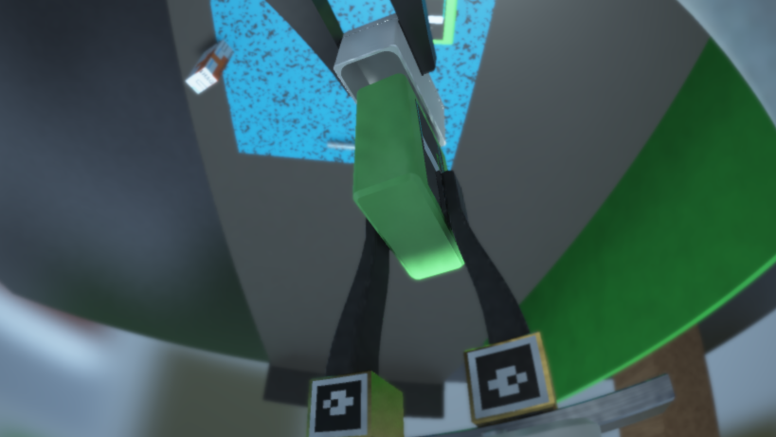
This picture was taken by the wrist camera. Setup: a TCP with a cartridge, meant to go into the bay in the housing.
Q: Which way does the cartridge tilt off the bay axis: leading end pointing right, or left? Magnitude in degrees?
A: Left, 6°
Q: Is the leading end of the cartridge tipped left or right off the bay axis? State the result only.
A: Left
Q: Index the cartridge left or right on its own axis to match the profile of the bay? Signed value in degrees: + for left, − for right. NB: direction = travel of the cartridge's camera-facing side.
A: 0
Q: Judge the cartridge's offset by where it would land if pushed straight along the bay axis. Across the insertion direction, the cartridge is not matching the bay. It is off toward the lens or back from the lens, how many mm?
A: Back from the lens, 4.7 mm.
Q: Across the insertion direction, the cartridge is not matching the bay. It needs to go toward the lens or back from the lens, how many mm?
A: Toward the lens, 4.7 mm.
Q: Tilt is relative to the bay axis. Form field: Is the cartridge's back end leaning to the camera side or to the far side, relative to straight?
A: The back end leans 6° to the camera side.
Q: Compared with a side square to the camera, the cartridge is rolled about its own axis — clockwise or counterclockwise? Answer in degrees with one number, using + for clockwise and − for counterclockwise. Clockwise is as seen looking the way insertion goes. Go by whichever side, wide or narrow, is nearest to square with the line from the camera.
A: -18
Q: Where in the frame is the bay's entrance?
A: x=393, y=108
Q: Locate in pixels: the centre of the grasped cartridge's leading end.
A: x=403, y=126
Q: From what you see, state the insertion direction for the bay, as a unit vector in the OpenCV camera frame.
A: [0.10, -0.75, 0.65]
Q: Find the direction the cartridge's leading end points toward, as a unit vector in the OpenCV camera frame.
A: [0.00, -0.69, 0.73]
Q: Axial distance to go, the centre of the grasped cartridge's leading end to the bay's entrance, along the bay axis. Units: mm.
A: 4.6 mm
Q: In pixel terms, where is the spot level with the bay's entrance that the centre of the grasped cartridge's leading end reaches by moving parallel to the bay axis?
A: x=404, y=118
